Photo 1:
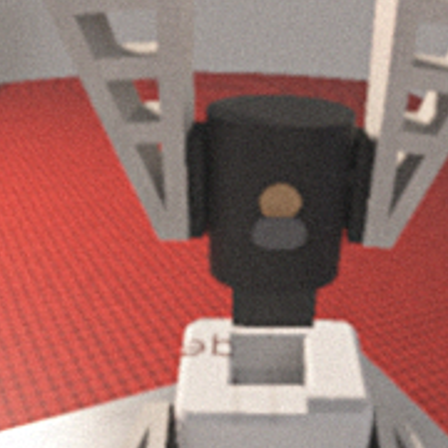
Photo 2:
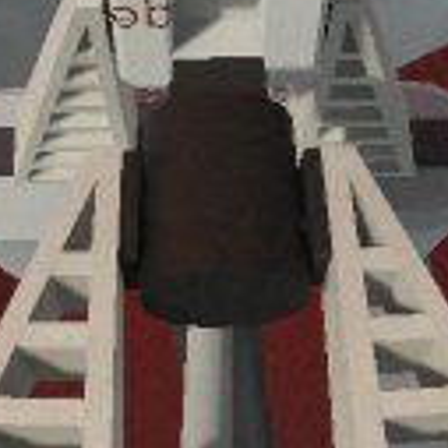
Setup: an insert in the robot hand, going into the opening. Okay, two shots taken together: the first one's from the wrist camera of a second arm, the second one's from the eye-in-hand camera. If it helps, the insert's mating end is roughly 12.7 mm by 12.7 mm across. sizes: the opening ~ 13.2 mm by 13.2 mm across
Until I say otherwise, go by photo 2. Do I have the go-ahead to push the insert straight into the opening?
Yes. It's lined up and straight, so slide it straight in.
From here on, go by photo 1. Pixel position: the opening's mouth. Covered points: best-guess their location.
[270, 358]
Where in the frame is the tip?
[271, 306]
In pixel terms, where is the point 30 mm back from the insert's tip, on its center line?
[280, 127]
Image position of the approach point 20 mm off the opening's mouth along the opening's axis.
[274, 257]
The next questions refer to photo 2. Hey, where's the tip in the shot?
[217, 84]
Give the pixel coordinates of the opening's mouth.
[215, 28]
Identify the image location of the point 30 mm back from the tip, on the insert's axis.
[224, 279]
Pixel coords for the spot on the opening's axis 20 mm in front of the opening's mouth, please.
[219, 139]
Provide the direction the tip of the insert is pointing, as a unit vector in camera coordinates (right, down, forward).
[-0.04, -0.81, 0.59]
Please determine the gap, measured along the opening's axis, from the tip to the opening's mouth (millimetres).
10.8 mm
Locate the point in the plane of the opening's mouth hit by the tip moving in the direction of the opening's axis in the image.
[215, 28]
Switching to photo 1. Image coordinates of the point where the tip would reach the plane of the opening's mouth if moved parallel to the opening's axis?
[269, 358]
